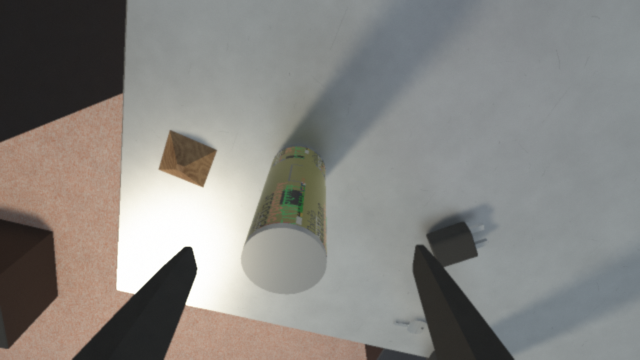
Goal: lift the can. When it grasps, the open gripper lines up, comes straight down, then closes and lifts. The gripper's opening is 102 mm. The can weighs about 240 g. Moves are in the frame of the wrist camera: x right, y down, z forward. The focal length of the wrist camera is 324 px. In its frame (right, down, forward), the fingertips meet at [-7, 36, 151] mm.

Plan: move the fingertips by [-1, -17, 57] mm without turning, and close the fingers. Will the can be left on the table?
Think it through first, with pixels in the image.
Open fingertips: [227, 210] and [386, 208]
Their height above the table: 112 mm
Way in: clear.
The fingers overlap it by 22 mm from their tips.
They only catch its edge, so the first finger pushes it aside.
Answer: Yes
